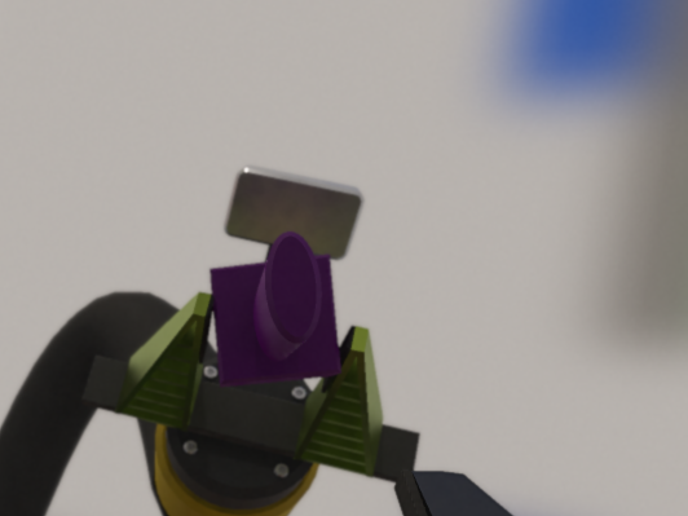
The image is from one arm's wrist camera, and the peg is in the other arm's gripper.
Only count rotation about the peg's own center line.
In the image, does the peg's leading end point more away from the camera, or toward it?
Toward

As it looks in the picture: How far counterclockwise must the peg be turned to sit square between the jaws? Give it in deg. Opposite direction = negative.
-19

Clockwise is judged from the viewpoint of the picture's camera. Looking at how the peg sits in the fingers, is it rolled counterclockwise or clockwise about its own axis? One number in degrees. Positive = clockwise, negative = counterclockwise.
-19

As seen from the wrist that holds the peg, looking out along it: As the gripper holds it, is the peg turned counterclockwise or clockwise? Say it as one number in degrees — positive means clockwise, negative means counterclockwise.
19
